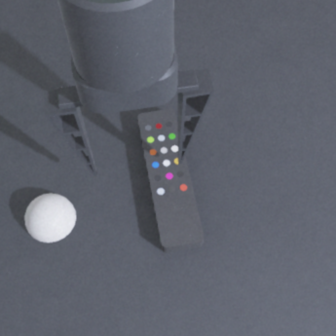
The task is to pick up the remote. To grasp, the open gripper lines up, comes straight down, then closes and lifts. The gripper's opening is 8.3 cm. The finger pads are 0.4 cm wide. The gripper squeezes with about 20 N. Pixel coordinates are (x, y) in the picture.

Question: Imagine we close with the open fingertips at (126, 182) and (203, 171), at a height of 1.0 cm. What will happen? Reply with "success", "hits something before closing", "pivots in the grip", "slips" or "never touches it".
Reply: success
